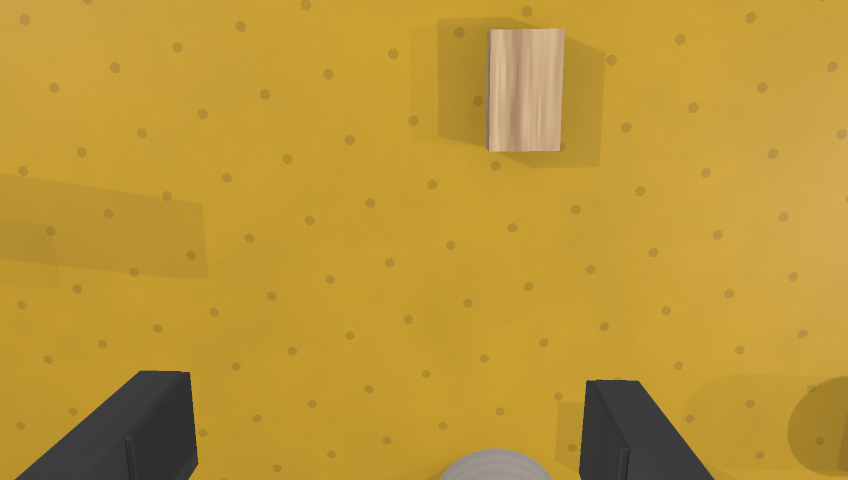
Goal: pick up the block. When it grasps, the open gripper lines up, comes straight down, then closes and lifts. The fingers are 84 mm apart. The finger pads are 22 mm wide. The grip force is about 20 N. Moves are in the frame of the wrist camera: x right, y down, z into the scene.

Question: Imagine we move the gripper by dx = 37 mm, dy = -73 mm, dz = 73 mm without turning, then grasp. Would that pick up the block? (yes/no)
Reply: yes

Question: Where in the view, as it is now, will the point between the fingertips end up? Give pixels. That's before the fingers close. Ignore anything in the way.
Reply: [509, 139]

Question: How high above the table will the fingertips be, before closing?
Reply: 7 mm

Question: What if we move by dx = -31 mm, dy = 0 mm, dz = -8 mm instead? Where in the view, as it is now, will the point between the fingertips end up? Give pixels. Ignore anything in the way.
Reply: [232, 435]

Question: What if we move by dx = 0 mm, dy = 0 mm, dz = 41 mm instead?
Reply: [396, 378]

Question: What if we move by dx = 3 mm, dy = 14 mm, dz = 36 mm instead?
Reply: [406, 435]

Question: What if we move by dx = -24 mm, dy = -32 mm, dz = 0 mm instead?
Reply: [275, 276]

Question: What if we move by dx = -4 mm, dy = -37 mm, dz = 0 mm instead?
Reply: [367, 252]

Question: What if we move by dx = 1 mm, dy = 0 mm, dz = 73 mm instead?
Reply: [404, 357]
